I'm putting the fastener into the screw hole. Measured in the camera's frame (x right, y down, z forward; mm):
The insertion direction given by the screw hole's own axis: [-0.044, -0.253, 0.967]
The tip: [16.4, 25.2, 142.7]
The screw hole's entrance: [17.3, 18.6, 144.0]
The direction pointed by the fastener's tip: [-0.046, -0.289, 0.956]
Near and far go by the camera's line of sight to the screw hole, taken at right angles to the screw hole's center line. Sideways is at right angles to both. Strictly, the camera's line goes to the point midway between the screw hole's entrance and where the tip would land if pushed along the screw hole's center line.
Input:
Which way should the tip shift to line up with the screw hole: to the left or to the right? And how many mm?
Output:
Right, 3.2 mm
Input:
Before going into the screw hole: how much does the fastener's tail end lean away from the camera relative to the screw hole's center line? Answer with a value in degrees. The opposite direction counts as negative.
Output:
+2
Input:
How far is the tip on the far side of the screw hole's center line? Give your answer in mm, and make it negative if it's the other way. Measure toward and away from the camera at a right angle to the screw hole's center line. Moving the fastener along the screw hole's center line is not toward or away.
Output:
+5.3
